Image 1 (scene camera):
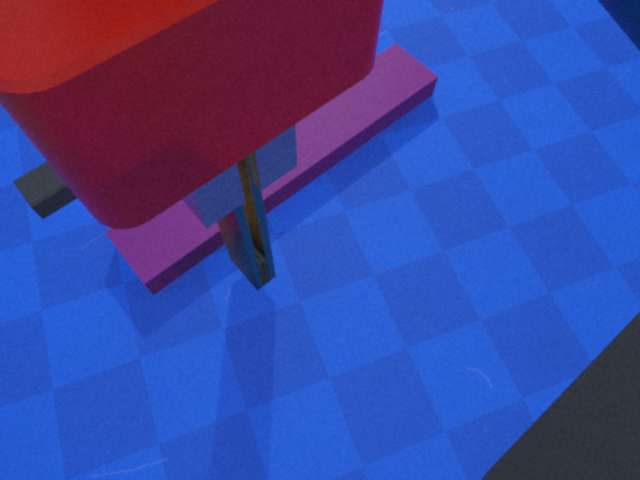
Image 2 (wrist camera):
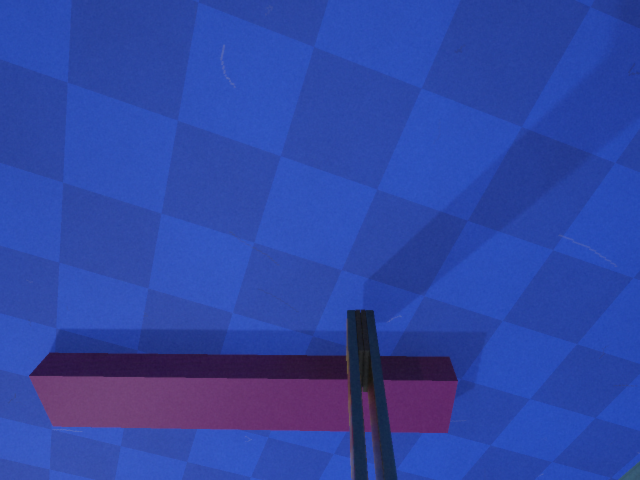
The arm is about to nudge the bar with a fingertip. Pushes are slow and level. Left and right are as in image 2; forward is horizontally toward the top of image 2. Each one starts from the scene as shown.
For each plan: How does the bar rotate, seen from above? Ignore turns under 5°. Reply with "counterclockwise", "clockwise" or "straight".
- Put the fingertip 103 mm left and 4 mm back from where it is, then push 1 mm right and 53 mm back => counterclockwise
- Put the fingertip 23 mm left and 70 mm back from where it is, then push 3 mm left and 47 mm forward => counterclockwise
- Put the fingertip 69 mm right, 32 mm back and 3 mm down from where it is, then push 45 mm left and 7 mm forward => straight
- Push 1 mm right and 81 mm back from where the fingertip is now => clockwise
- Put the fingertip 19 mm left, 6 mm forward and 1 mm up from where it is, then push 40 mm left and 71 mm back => clockwise
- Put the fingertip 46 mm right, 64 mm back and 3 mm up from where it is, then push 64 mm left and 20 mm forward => counterclockwise
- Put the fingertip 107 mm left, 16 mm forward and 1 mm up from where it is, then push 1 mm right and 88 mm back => counterclockwise
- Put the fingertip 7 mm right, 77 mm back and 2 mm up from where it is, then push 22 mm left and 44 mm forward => counterclockwise
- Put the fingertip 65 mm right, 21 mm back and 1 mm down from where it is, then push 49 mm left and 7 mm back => straight
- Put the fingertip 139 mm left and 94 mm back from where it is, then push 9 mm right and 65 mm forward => clockwise
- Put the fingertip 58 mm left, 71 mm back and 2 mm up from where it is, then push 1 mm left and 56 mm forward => clockwise
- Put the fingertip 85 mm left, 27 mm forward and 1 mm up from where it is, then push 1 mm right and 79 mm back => counterclockwise
